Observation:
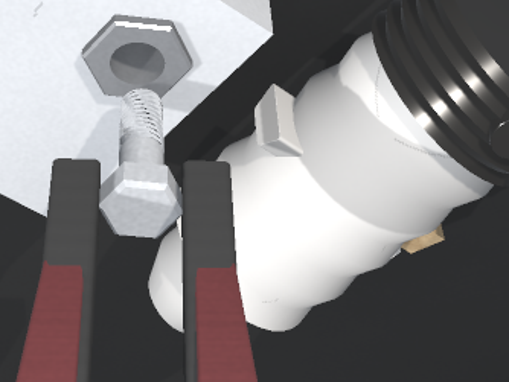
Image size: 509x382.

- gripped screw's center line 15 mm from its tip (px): (141, 177)
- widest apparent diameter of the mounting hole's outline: 55 px
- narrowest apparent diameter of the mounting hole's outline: 42 px
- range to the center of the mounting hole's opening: 16.1 cm
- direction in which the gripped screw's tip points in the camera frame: [-0.02, -0.58, 0.81]
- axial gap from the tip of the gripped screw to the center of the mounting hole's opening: 2 mm
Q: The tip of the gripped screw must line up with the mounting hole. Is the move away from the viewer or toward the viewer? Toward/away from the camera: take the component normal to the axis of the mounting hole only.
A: toward
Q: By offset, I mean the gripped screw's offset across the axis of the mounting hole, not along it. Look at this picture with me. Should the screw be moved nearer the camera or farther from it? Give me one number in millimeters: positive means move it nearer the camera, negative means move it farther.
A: +6 mm
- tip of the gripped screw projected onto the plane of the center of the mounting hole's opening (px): (141, 94)
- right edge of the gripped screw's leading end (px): (162, 104)
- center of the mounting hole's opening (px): (137, 63)
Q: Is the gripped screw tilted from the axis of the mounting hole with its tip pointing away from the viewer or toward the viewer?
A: away
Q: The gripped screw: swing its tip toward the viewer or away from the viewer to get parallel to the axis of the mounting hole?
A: toward
